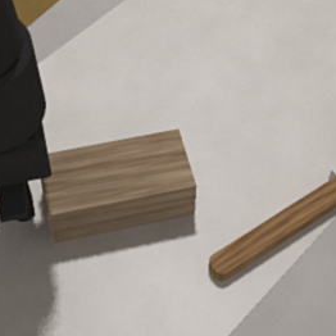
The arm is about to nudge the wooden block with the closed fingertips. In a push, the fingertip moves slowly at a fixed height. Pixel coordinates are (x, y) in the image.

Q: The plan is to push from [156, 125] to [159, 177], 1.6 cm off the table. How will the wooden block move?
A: It slides, and turns clockwise by about 30° (seen from above).
